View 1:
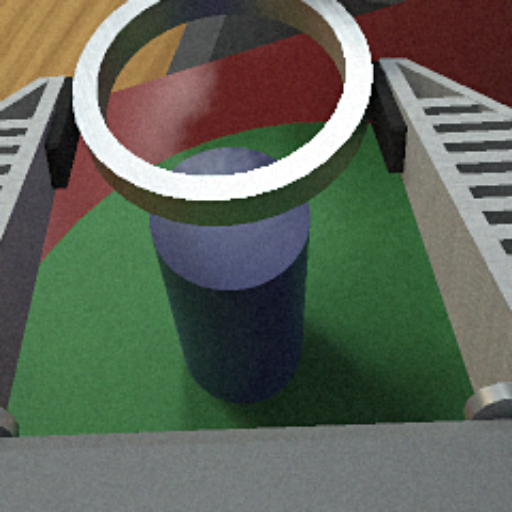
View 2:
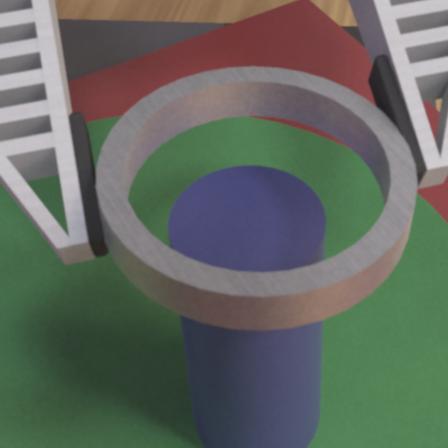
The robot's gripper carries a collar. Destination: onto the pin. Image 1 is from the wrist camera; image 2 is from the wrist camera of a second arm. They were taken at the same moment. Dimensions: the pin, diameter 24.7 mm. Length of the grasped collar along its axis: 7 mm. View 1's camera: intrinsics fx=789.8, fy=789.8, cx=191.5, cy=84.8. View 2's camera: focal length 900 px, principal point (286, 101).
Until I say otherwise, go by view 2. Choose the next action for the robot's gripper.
Tilt the collar's back end 3.2° to the left, pivoting on its lower end. Shift the collar 10.4 mm further from the camera. Then slide it straight on.
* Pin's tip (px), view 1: (229, 214)
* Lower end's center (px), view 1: (224, 100)
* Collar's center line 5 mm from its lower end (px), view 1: (220, 78)
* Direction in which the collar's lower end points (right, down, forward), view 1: [0.14, 0.63, 0.76]
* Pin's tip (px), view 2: (247, 220)
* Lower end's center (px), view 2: (256, 201)
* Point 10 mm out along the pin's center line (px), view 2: (244, 174)
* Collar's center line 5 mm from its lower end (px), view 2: (257, 175)
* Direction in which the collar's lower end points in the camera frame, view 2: [-0.05, 0.76, 0.65]
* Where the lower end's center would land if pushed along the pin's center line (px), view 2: (259, 272)
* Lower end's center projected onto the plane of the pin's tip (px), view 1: (229, 156)
